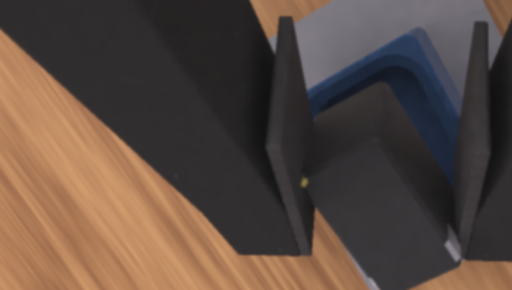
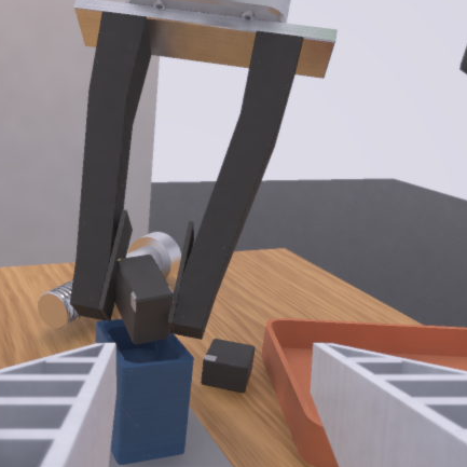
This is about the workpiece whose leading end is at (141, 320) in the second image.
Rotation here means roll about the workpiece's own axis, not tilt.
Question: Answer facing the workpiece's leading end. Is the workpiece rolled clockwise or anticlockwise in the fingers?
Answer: clockwise
